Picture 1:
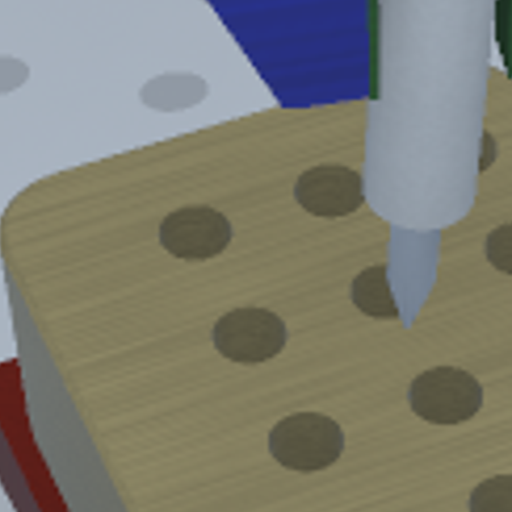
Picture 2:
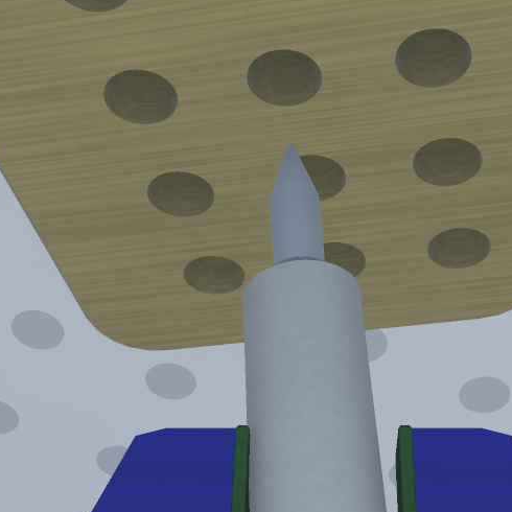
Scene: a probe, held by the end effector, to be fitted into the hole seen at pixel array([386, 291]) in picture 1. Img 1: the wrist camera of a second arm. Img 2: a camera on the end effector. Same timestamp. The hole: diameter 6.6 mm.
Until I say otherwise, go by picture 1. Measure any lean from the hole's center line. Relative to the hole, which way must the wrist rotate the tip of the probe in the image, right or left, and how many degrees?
Right, 4.2 degrees

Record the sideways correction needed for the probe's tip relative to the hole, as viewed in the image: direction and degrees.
Right, 4.2°

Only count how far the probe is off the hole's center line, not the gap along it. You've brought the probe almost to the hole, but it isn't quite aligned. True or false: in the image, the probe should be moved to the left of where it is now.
True

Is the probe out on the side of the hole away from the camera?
No

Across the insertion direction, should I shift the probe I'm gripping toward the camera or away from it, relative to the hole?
I should shift it away from the camera.
